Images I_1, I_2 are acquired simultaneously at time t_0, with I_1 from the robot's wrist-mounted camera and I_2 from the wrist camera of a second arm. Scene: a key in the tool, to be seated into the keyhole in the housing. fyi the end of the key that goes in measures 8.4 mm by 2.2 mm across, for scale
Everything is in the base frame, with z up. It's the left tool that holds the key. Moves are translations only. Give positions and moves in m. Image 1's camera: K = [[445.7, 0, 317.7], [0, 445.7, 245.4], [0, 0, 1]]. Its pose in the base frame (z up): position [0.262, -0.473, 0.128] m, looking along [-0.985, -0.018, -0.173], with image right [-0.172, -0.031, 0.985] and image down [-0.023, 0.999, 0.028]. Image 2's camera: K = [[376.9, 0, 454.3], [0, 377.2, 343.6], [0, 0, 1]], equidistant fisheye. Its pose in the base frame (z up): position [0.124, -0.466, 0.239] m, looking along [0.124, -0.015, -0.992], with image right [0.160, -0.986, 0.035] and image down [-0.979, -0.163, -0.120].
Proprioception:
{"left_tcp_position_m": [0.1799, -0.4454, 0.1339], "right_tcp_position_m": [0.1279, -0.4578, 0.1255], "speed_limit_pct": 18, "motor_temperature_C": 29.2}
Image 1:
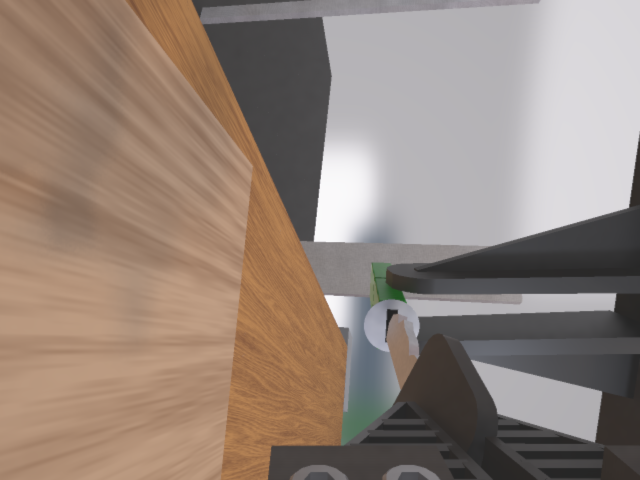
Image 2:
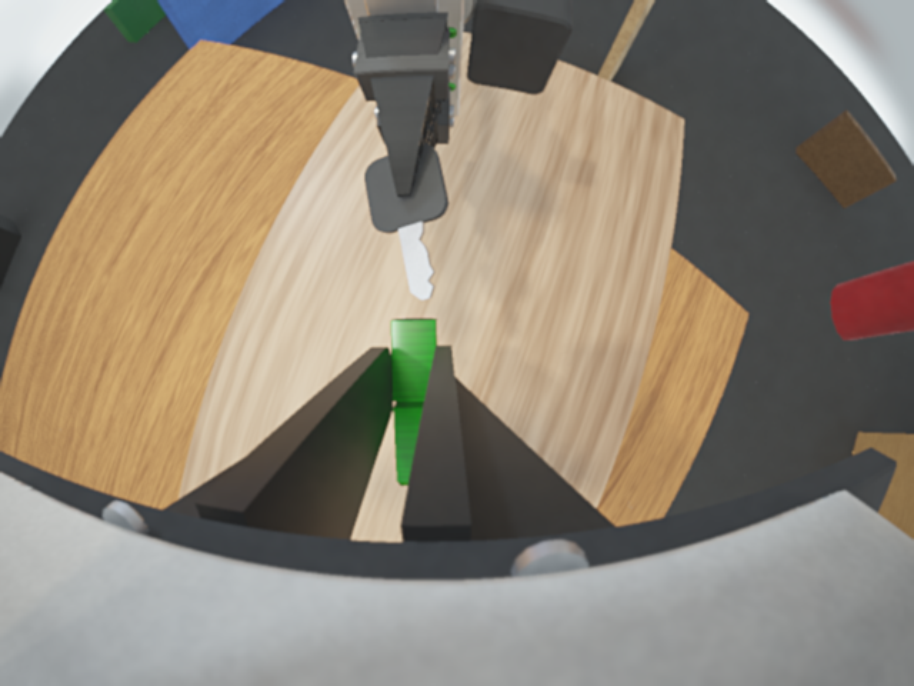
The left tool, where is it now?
[0.1799, -0.4454, 0.1339]
